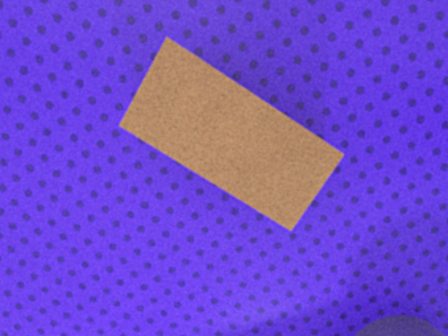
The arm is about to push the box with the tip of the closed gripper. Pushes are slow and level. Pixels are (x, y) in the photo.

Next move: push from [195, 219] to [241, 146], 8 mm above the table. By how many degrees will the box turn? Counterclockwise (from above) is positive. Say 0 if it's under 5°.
21
